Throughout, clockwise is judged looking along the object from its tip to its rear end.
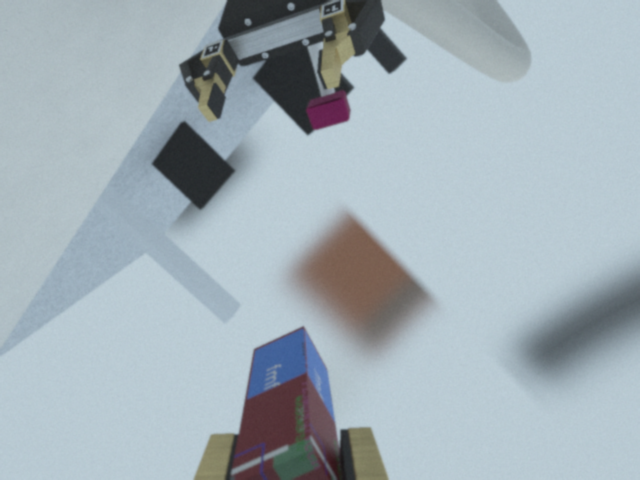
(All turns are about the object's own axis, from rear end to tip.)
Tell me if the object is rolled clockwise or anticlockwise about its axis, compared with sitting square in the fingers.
Clockwise
